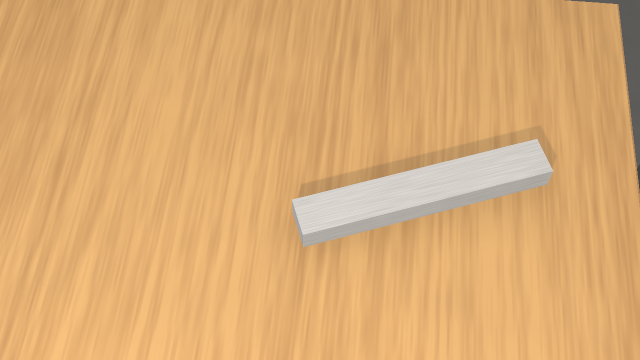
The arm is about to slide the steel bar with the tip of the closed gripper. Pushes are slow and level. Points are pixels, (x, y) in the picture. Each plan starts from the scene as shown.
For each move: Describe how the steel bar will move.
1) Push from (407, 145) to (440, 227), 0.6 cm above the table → It slides, and turns clockwise by about 30° (seen from above).
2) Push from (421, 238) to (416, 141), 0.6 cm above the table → It slides, and turns clockwise by about 35° (seen from above).
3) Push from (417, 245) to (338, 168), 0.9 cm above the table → It slides, and turns clockwise by about 30° (seen from above).
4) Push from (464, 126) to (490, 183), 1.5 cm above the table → It slides, and turns clockwise by about 15° (seen from above).
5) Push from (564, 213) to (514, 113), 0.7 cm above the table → It slides, and turns counterclockwise by about 25° (seen from above).
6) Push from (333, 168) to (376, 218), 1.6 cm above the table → It slides, and turns counterclockwise by about 20° (seen from above).
